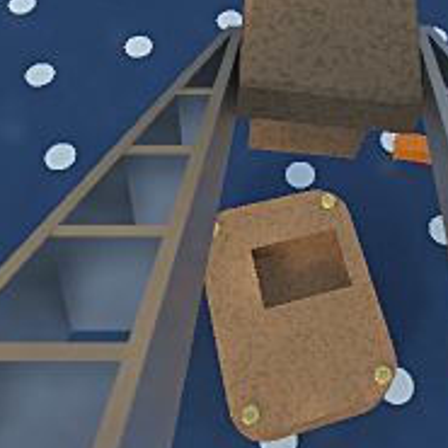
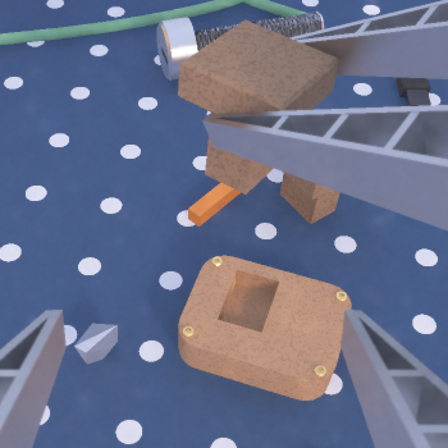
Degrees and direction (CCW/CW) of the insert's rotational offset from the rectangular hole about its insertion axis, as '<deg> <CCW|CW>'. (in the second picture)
16.2 CW

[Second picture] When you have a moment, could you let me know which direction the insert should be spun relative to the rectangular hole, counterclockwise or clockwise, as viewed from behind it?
Counterclockwise

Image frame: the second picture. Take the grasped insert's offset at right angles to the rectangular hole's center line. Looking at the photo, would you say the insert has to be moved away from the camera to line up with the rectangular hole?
No

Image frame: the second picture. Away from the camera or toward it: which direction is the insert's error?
Away from the camera.

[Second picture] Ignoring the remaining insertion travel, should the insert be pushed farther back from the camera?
No.

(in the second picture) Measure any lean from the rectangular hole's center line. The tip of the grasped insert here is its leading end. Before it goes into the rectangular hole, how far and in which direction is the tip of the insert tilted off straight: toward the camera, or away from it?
7.1° toward the camera

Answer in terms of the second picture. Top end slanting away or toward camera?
away

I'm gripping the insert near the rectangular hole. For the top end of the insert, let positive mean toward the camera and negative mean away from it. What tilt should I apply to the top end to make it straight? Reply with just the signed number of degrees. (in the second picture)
7.1

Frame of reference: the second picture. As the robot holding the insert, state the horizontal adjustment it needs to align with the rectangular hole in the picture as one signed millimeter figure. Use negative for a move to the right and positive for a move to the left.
-7.6 mm

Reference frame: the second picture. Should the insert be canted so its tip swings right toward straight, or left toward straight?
Right

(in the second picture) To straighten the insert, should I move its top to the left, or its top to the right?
Top to the left
